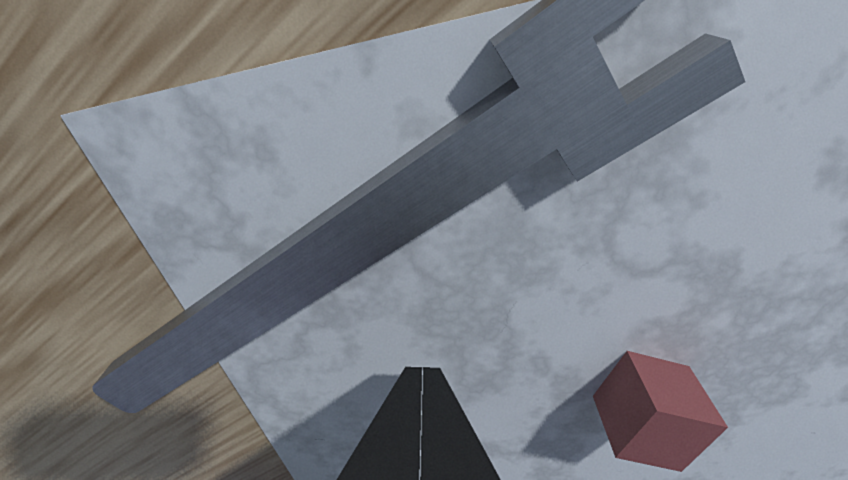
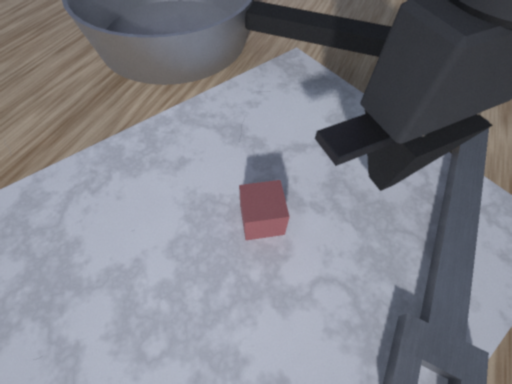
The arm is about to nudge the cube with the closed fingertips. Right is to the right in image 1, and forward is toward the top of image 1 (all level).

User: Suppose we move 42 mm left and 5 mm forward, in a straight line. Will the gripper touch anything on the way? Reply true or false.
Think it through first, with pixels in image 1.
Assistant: Path of the gripper's tip: (422, 378) to (294, 365)
Height above the table: 12 mm to 12 mm
Nothing is in the way.
Answer: false

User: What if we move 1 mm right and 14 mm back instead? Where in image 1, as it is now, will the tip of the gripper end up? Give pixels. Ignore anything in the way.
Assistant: (425, 406)

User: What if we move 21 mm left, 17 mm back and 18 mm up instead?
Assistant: (355, 457)

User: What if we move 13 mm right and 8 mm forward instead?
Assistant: (462, 362)

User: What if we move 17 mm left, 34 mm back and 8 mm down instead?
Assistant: (379, 422)
